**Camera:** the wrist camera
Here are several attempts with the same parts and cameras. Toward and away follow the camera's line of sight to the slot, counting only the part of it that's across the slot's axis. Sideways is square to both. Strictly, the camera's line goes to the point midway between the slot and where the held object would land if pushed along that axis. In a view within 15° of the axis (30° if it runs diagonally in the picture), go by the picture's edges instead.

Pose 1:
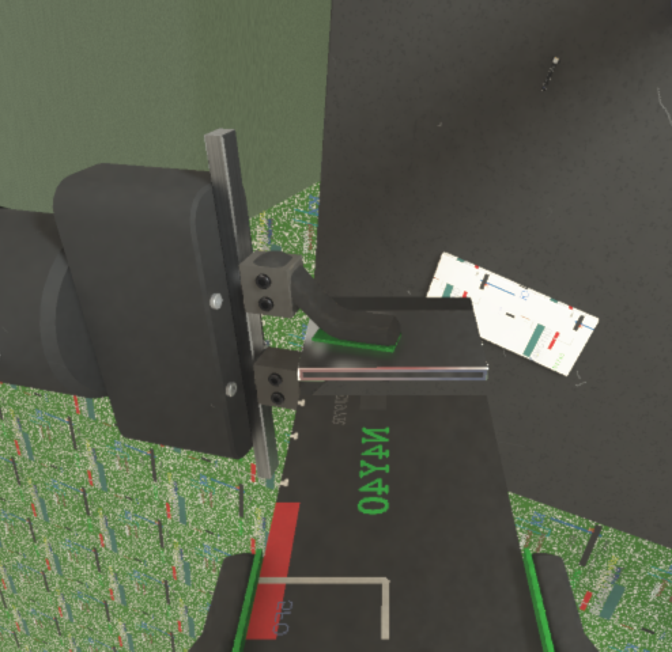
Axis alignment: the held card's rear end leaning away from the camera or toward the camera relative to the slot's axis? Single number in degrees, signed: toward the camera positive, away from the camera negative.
0
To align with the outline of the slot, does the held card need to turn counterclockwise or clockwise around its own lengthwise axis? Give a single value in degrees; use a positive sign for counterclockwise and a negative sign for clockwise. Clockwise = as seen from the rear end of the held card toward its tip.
0
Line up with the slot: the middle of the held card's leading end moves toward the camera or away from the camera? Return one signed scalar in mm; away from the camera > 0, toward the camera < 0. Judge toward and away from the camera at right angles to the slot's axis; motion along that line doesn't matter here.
0.0

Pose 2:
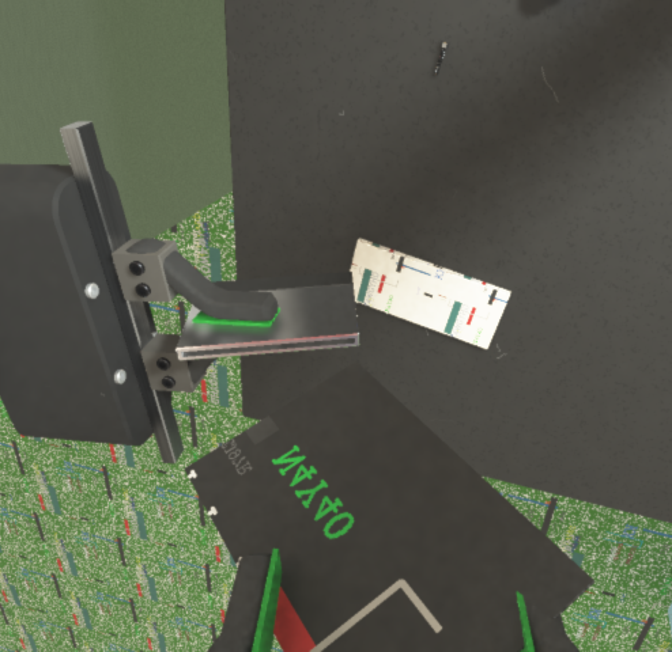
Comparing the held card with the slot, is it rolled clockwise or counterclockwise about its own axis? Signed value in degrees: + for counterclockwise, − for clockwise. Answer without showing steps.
12
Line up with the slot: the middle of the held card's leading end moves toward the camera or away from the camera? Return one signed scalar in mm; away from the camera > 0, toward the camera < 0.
1.0

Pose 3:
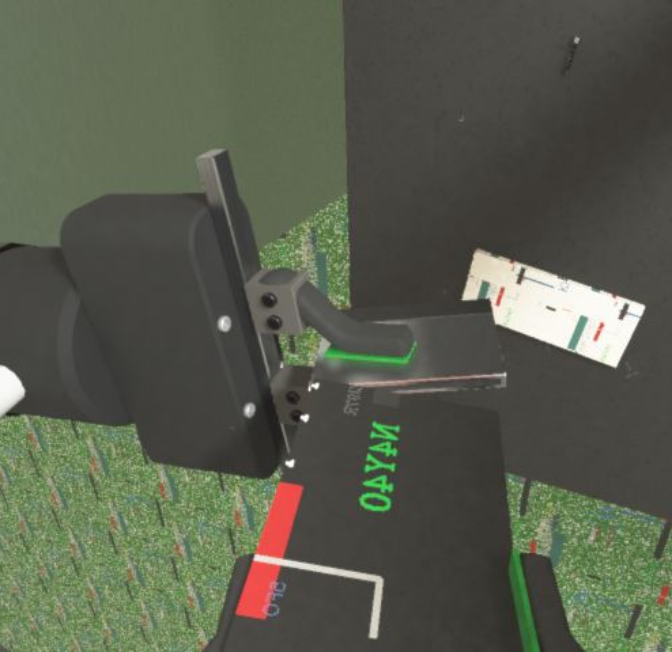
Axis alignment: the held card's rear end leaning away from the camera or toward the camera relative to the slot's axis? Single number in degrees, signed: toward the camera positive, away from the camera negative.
0
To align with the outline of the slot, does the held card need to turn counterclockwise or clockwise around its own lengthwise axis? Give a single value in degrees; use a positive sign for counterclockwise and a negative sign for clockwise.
15
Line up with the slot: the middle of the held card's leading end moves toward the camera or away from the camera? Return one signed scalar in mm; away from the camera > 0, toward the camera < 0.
-0.5

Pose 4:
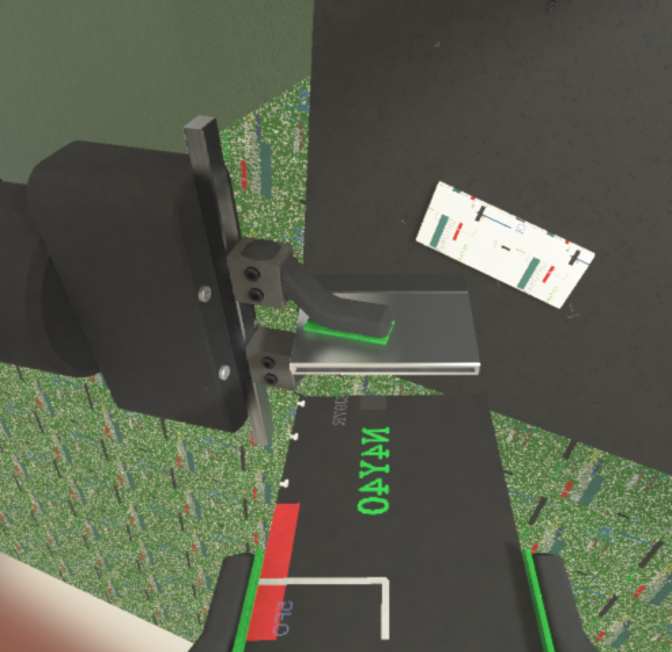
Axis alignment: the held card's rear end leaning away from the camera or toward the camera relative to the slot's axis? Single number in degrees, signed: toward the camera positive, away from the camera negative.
10
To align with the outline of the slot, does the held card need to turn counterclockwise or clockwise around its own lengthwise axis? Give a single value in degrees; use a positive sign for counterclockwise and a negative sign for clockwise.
-1
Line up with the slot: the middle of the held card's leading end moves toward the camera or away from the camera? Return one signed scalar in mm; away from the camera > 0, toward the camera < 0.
1.3

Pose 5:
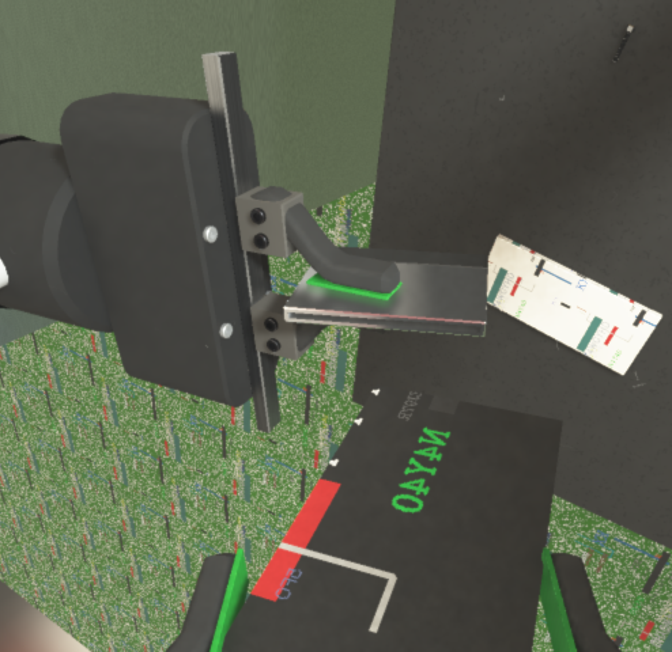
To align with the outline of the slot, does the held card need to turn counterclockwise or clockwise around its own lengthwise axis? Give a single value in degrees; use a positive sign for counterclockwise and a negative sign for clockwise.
0
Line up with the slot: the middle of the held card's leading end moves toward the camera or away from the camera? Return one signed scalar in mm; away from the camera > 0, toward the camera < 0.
-17.2

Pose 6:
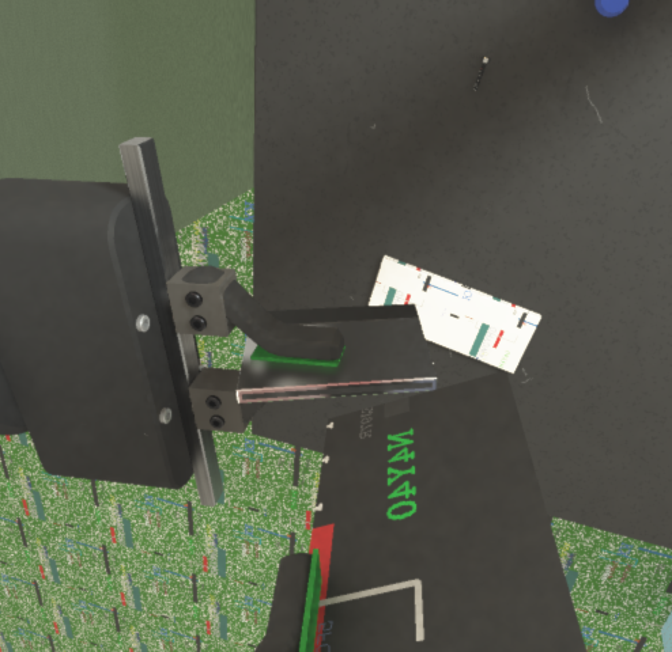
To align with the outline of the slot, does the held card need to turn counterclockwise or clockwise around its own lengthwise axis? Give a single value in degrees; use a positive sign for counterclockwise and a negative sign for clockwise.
-19
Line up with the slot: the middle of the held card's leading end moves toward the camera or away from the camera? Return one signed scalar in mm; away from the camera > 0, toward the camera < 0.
-3.2

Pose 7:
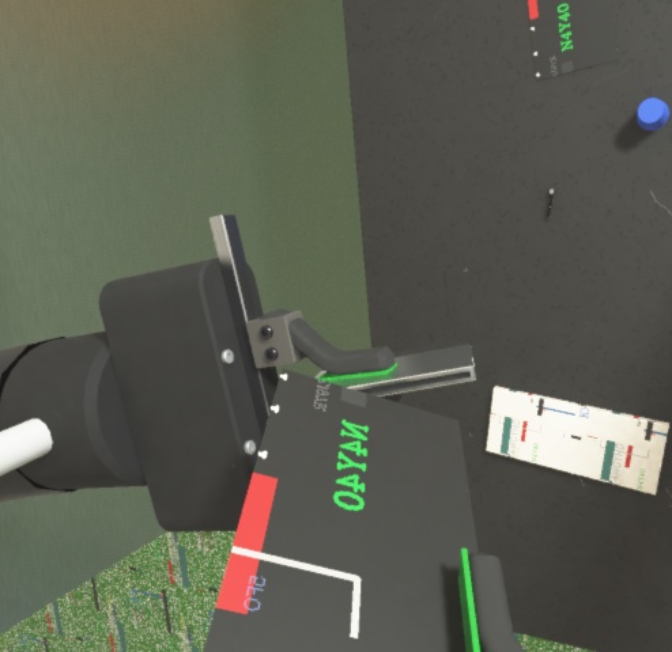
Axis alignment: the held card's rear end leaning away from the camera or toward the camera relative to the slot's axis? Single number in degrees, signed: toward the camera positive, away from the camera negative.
-17
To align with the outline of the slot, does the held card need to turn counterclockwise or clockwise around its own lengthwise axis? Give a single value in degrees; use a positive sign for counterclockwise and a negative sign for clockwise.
33
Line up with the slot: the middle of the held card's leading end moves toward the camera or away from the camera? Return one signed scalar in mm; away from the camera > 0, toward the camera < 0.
1.6

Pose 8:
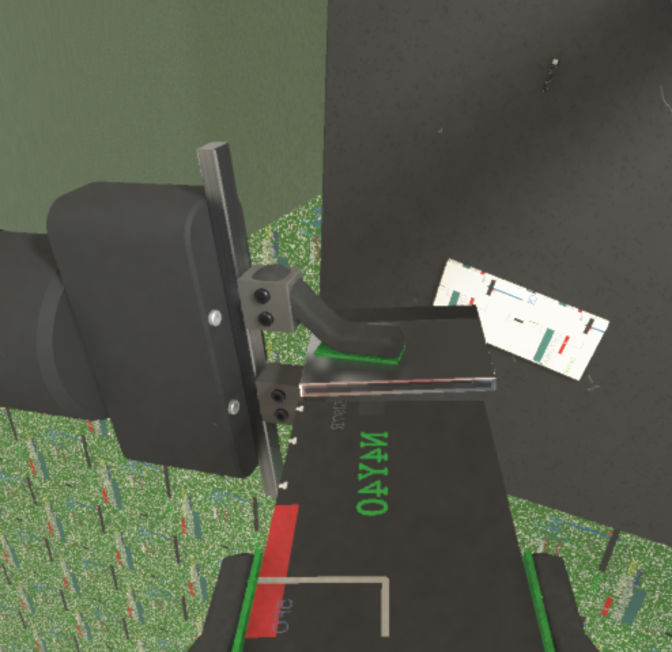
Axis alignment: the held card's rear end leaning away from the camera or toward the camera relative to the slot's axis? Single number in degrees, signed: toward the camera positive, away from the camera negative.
1
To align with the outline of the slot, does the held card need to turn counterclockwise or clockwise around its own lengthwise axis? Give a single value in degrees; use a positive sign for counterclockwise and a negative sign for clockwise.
2
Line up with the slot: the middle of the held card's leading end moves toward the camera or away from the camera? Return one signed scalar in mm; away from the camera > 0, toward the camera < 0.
-2.0
